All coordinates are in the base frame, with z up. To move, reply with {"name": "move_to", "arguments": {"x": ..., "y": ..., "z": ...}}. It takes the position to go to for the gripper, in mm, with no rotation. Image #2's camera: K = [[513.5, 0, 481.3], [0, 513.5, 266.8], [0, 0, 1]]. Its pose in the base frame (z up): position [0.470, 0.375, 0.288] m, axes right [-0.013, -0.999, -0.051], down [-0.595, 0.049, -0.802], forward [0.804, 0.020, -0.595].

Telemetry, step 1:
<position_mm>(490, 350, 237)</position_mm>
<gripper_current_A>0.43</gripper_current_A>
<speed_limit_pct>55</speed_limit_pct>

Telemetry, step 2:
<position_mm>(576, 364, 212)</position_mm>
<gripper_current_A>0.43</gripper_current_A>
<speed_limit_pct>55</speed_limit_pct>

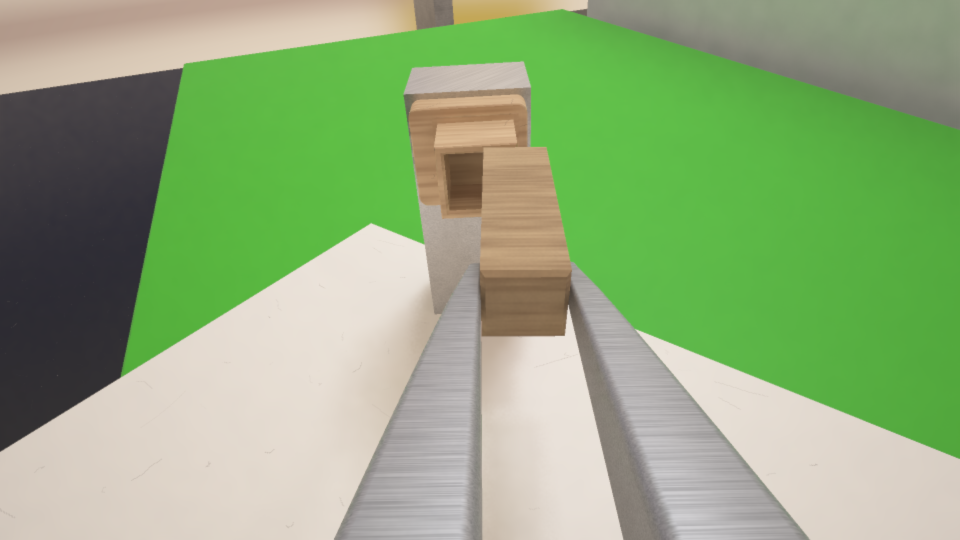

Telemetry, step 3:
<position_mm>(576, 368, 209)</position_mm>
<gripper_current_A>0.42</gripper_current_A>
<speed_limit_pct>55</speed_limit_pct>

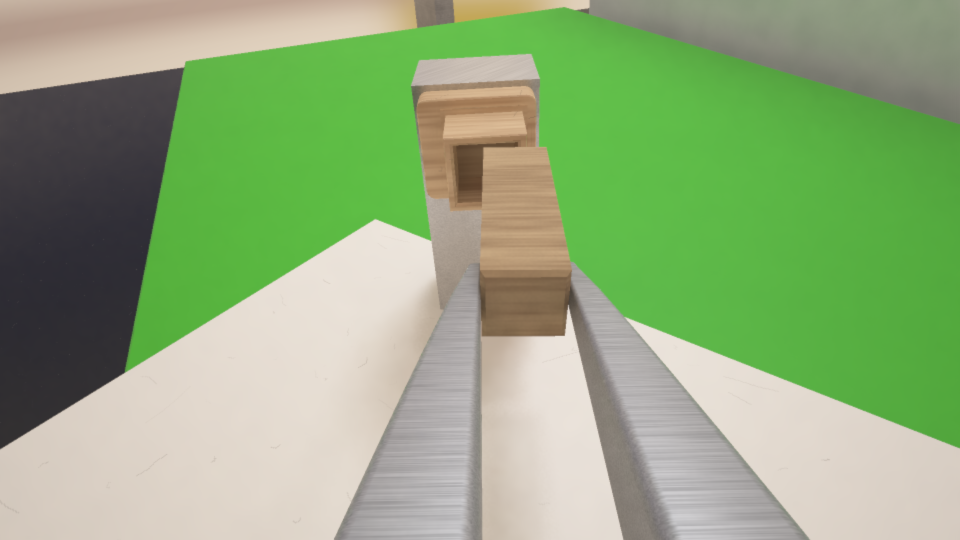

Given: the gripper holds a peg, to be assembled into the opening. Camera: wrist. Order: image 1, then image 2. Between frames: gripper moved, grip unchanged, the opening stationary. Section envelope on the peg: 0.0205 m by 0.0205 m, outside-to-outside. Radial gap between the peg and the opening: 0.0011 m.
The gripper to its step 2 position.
{"name": "move_to", "arguments": {"x": 576, "y": 364, "z": 212}}

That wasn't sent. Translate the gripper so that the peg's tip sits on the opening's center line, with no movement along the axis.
{"name": "move_to", "arguments": {"x": 576, "y": 377, "z": 205}}

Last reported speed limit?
55%
